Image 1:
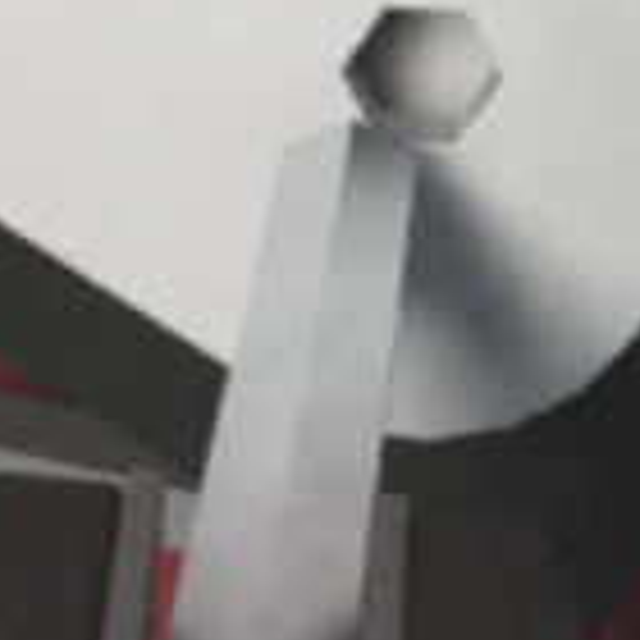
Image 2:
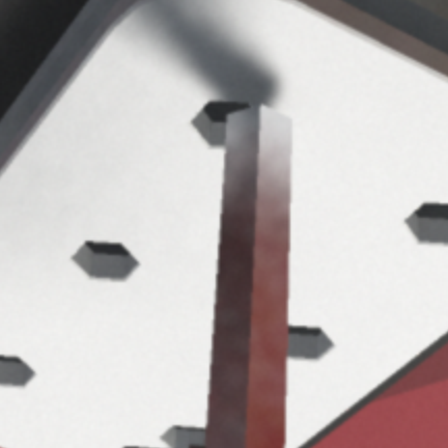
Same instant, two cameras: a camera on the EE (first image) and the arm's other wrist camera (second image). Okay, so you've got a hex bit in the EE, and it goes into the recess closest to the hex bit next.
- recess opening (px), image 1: (422, 78)
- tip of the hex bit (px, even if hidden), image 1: (346, 186)
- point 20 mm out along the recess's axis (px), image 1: (418, 244)
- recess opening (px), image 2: (228, 126)
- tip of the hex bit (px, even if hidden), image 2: (259, 126)
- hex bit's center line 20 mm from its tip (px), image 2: (252, 281)
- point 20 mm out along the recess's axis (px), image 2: (210, 271)
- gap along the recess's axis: 4.0 mm
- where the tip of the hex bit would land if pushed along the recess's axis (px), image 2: (261, 99)
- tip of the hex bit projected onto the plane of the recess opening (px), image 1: (349, 155)
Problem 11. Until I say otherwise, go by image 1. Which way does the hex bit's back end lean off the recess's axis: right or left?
left
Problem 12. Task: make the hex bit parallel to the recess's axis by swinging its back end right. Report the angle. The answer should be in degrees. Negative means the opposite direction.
2.1
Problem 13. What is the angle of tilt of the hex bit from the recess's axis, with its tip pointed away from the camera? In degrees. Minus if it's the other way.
1.2
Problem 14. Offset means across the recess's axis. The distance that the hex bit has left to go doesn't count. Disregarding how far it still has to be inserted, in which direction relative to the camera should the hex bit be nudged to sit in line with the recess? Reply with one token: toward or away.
toward
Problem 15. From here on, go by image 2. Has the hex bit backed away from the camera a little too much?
No
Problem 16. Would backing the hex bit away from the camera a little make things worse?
No
